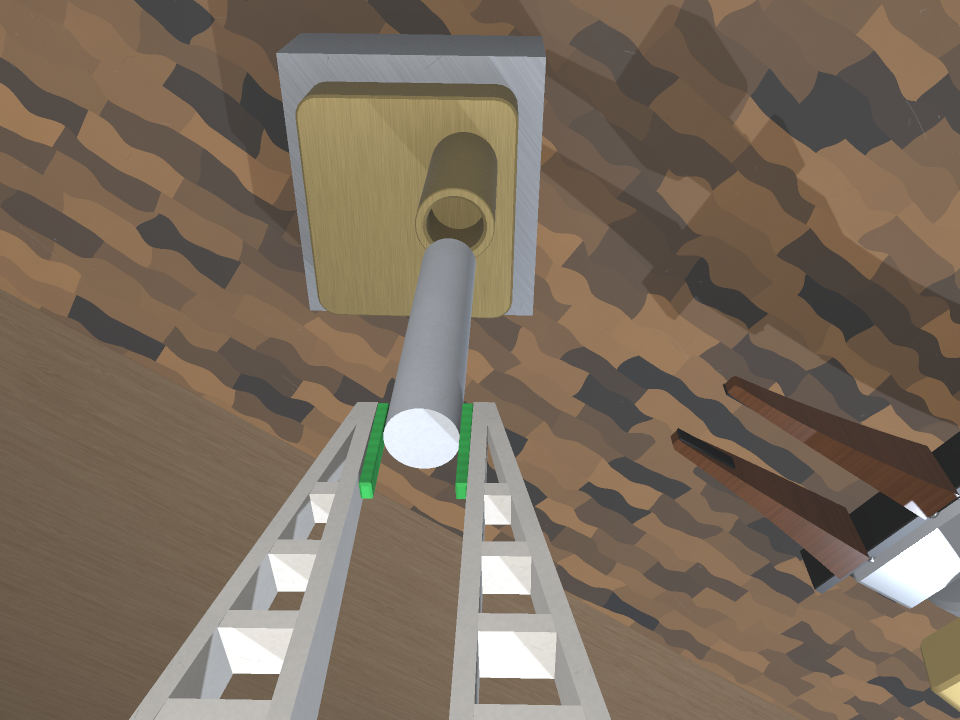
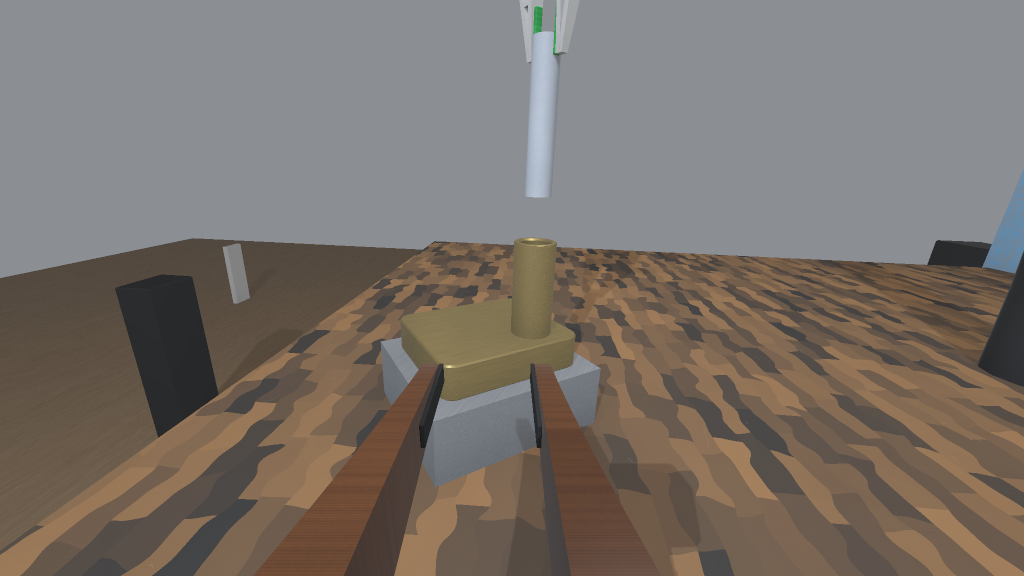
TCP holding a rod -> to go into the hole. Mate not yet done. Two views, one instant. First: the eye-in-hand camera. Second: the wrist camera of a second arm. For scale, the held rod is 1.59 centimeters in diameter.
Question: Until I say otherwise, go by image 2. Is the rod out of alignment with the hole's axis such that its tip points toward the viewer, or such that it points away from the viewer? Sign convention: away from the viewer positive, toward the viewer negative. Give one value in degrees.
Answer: -0.2
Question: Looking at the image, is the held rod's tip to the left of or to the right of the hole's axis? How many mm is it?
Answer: 0.0 mm
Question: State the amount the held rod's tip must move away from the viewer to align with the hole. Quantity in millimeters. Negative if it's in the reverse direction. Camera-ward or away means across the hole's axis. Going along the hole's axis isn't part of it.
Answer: 0.0
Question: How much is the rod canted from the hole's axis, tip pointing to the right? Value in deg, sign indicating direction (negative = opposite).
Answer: -0.2
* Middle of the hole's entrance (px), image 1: (454, 226)
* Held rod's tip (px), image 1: (449, 263)
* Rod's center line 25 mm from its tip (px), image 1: (442, 303)
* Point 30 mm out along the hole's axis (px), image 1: (448, 267)
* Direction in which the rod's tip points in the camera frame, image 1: [0.04, -0.54, 0.84]
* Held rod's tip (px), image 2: (538, 196)
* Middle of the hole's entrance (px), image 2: (535, 241)
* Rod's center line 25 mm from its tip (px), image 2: (540, 152)
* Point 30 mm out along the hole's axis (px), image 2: (538, 191)
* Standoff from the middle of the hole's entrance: 27.0 mm
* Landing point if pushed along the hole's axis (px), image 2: (535, 241)
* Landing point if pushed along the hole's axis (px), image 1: (454, 226)
